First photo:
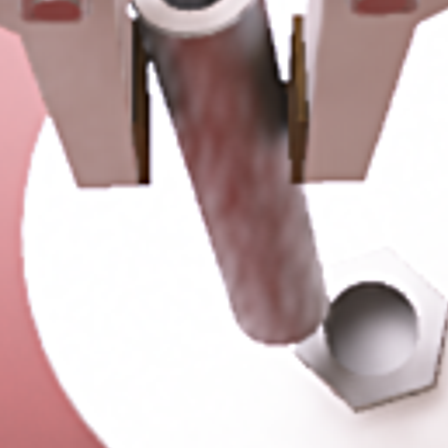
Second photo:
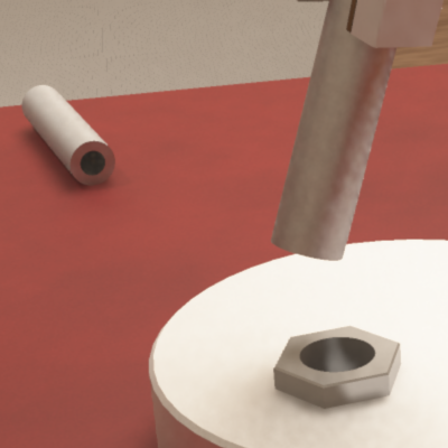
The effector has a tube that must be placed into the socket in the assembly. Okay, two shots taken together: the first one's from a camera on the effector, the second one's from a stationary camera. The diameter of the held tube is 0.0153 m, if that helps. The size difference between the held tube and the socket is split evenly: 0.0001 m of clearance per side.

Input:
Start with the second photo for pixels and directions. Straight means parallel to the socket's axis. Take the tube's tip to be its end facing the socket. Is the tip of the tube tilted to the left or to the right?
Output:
The tip is tilted to the left.
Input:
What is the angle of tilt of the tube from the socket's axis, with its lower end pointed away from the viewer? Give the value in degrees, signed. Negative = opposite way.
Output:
-11.5
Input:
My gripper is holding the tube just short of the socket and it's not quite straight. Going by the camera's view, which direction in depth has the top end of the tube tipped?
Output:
Away from the camera
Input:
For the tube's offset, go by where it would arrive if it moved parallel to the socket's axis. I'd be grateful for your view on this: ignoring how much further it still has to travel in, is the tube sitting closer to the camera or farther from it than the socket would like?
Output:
farther
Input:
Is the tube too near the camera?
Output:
No
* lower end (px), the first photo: [279, 302]
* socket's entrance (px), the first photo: [371, 327]
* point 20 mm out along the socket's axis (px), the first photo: [363, 310]
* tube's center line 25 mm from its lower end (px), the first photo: [256, 215]
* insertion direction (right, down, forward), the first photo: [0.16, 0.29, 0.95]
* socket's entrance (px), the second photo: [337, 354]
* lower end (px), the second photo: [306, 249]
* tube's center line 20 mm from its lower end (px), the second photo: [330, 155]
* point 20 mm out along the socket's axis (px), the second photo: [332, 264]
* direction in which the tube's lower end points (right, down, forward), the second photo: [-0.24, 0.94, 0.25]
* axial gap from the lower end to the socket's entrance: 18.6 mm
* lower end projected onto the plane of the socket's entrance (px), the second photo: [312, 329]
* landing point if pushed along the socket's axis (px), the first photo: [292, 318]
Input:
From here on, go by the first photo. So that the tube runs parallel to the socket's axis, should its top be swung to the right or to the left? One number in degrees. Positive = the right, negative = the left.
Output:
1.0
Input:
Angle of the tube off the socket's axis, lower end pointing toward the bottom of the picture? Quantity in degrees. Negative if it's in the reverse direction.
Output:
20.7
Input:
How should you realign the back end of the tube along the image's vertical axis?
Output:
Tilt it down
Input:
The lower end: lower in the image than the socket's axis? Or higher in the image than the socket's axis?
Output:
higher
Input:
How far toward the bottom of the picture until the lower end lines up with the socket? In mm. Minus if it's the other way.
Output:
1.6
